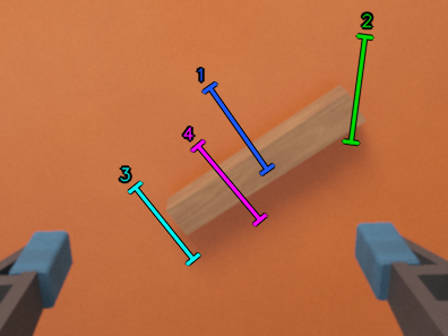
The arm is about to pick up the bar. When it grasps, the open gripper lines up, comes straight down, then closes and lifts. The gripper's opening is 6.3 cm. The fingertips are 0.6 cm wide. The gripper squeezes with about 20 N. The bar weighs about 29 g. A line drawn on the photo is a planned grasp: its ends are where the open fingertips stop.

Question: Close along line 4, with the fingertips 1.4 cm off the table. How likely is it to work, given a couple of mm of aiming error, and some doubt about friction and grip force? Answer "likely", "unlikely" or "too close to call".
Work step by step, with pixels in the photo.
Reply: Open fingertips: (198, 145) and (260, 219)
Way in: clear.
The fingers overlap it by 0.4 cm from their tips.
Width at the pads: 2.1 cm
Once gripped, the pads press on it head-on.
Weight: about 29 g
Center of mass: (261, 161), 2.3 cm horizontally from the middle of where it's gripped
The pads can hold that.
Answer: likely
